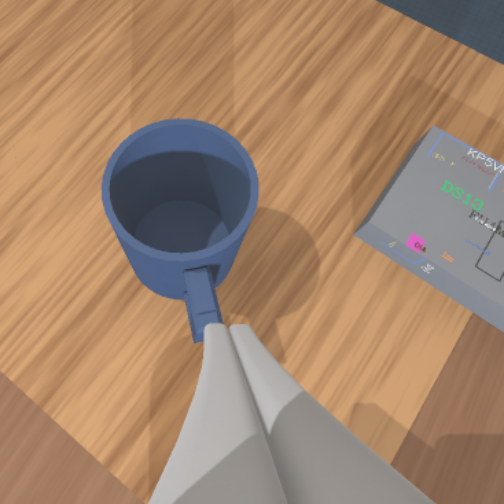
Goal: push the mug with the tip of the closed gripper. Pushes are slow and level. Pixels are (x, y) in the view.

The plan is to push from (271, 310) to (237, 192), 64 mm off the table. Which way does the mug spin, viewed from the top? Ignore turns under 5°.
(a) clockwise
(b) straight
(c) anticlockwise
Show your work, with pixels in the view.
In the view, it goes mostly up.
The center of mass is at (183, 236). Projected to the push's height, it's at (183, 218).
The push's line passes right of the center of mass.
Pushing up, right of the center of mass, turns it counterclockwise.
Answer: c
